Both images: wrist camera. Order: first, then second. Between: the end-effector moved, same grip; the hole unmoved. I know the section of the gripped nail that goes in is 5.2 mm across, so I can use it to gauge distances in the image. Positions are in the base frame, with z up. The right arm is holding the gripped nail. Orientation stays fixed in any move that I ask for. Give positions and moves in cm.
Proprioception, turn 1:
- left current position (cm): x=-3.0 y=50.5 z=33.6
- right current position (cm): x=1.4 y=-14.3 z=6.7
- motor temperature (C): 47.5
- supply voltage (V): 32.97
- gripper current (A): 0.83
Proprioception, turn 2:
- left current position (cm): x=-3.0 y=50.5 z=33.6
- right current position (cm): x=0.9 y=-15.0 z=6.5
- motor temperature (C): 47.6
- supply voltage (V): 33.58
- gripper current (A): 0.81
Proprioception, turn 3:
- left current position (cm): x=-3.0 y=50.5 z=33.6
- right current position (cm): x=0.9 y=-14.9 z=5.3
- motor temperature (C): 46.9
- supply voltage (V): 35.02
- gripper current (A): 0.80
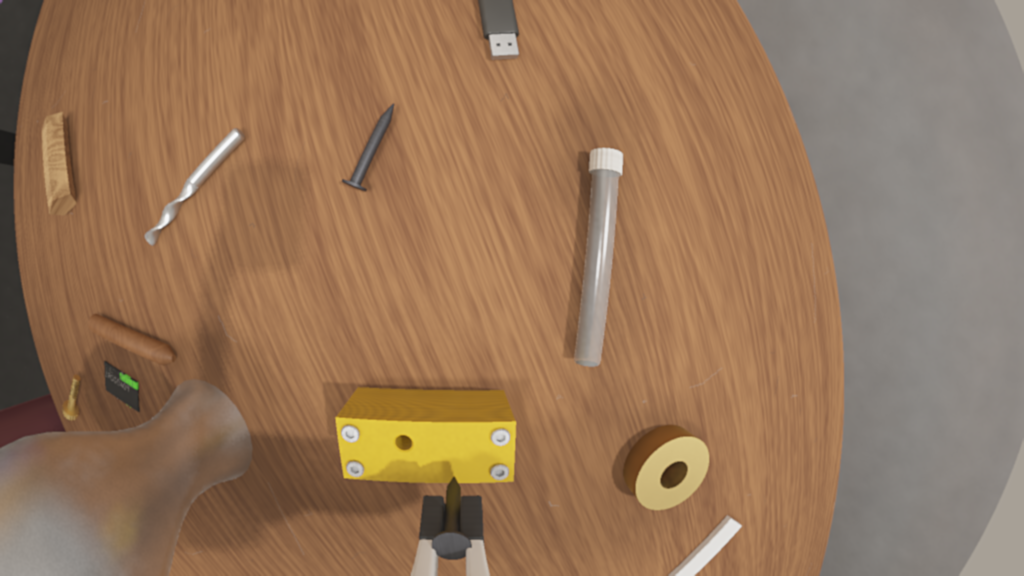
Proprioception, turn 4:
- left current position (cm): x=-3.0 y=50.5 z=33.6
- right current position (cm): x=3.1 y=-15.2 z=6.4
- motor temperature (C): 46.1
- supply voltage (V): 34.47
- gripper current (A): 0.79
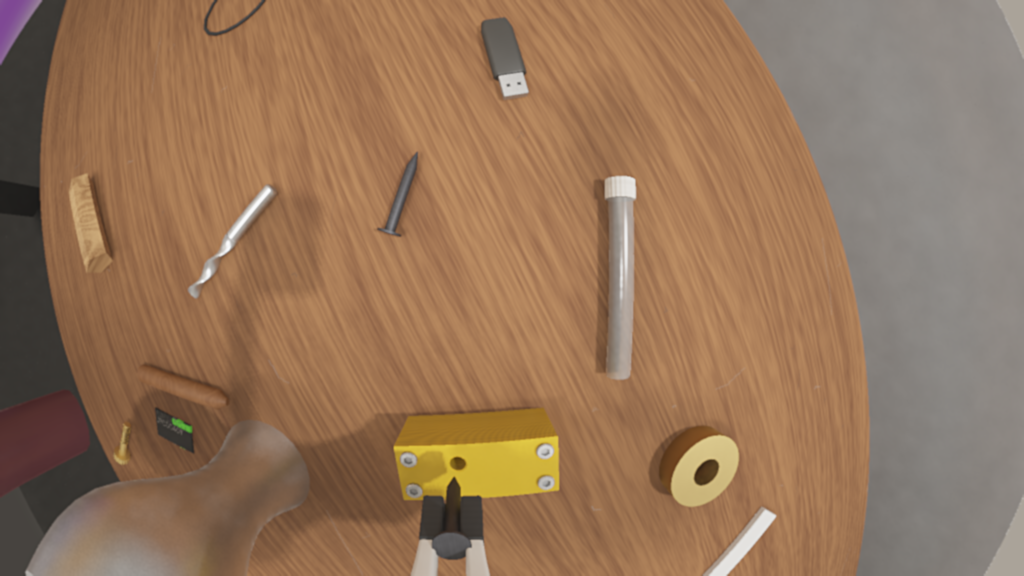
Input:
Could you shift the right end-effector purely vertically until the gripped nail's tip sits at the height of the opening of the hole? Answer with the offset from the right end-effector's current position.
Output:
x=0.0 y=0.0 z=-1.0
